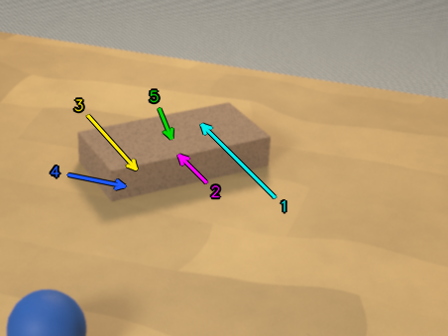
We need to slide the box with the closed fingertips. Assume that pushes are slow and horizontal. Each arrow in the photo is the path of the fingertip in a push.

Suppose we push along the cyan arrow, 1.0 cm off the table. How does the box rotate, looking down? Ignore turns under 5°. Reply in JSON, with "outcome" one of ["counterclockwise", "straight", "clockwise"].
{"outcome": "counterclockwise"}
